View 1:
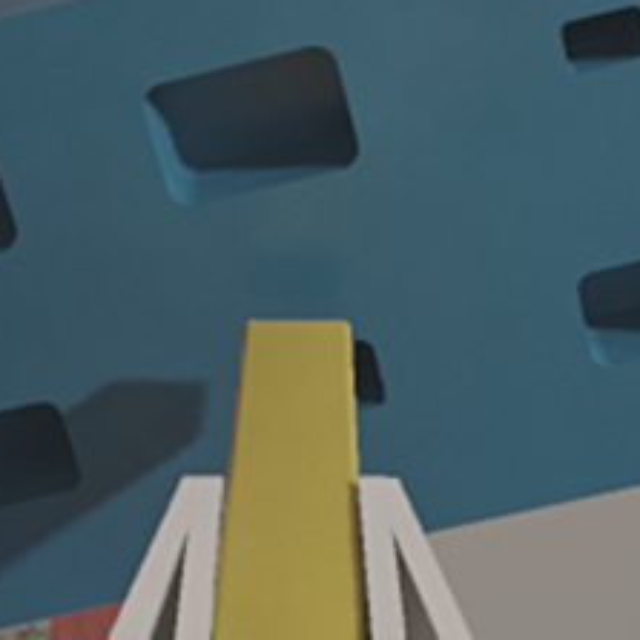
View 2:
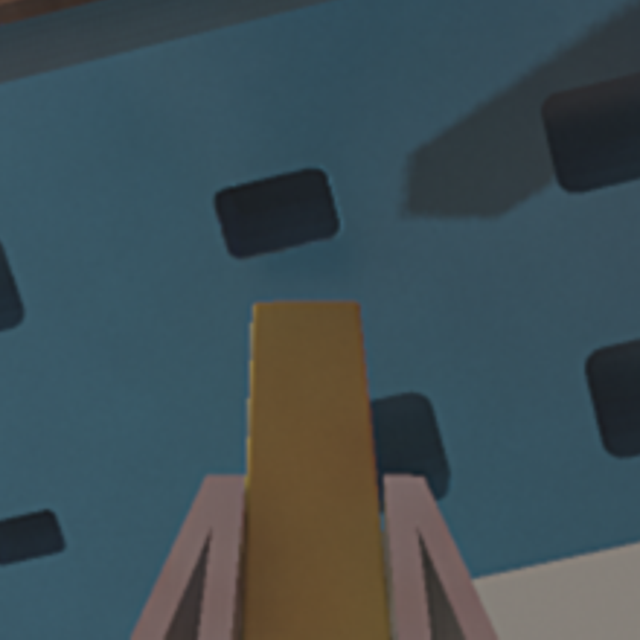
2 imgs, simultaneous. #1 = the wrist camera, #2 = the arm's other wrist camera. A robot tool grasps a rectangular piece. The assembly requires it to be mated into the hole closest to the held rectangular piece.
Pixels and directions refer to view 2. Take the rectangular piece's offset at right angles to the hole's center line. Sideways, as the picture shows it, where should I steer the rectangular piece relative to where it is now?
Further left
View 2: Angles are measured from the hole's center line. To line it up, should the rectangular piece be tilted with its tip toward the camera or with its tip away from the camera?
Tilt it 3° with its tip away from the camera.
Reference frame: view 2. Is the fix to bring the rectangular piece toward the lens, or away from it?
Toward the lens, 8.0 mm.
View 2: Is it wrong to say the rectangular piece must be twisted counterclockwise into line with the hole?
No
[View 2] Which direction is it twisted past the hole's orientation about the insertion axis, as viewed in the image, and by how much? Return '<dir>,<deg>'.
clockwise,15
